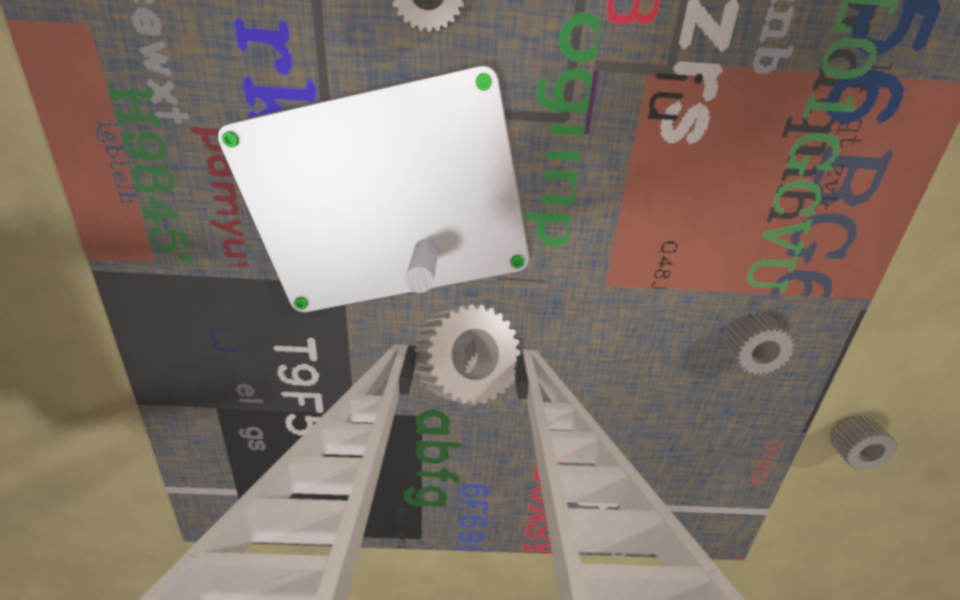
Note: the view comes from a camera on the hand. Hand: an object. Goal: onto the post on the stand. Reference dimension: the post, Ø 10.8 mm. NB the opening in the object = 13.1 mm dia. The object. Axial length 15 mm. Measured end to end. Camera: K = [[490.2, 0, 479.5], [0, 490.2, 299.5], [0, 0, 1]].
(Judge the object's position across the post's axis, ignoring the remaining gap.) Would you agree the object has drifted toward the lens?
Yes
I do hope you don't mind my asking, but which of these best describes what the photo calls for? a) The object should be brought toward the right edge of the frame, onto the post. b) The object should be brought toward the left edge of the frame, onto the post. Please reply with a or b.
b
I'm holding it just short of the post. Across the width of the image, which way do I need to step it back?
To the left.
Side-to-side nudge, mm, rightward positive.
-15.4 mm
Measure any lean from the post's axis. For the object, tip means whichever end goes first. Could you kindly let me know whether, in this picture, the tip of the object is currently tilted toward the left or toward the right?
The tip is tilted toward the left.
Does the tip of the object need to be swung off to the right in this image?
Yes.
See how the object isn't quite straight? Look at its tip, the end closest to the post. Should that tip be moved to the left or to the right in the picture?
Right
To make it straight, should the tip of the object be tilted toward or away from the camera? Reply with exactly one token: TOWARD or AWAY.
TOWARD
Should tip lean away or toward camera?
toward
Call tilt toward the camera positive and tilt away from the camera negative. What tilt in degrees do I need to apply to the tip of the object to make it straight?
+36°
